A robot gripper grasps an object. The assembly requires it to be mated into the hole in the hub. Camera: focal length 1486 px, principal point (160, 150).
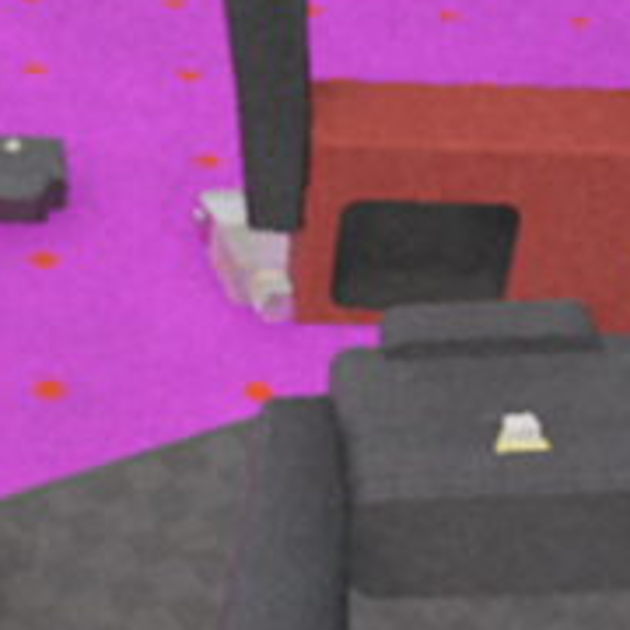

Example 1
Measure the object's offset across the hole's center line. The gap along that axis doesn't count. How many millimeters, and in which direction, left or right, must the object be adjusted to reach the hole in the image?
3.3 mm, left

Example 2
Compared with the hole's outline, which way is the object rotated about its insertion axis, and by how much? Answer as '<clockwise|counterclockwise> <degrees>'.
counterclockwise 6.1

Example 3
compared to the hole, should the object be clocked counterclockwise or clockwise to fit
clockwise

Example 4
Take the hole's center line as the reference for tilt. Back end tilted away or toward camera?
toward

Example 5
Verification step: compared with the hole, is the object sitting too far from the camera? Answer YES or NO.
NO
